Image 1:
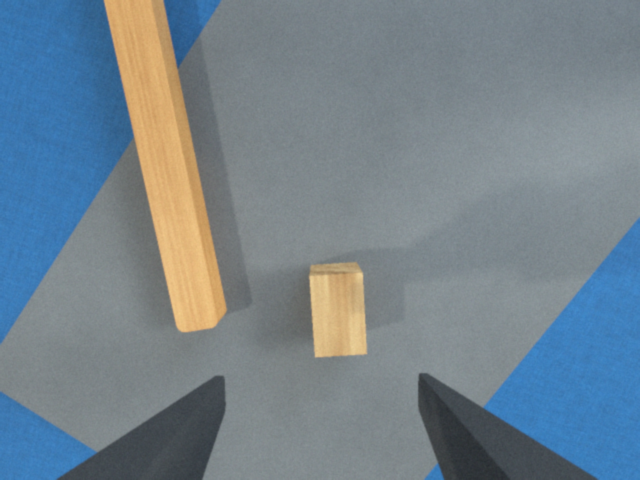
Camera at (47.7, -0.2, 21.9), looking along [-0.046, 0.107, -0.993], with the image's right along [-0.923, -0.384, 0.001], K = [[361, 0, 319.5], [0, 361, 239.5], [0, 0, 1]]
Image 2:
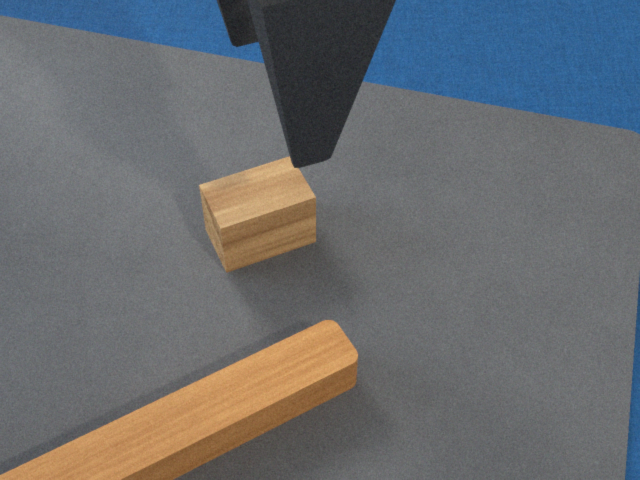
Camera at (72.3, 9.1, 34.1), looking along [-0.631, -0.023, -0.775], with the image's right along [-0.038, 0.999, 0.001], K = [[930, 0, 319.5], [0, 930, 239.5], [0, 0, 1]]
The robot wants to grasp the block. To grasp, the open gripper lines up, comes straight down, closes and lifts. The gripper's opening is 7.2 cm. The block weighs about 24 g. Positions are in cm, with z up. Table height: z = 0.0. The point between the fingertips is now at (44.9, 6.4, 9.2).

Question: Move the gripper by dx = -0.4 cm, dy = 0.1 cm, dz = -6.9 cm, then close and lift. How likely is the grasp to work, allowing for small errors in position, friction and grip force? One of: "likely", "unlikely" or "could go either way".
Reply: likely

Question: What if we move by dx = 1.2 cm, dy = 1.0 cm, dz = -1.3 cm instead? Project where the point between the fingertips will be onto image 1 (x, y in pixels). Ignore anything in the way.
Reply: (285, 384)

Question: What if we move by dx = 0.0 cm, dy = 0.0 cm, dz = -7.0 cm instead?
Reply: (320, 324)

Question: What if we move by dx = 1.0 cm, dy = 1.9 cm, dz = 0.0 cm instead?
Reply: (277, 424)

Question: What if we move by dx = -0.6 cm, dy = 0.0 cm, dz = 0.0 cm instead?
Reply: (335, 396)

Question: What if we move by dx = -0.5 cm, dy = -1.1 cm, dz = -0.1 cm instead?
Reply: (345, 368)

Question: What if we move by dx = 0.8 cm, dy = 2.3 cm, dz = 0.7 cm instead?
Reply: (276, 449)

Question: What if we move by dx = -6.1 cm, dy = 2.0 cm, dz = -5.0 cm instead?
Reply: (412, 415)

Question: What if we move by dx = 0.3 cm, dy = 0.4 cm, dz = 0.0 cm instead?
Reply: (309, 397)
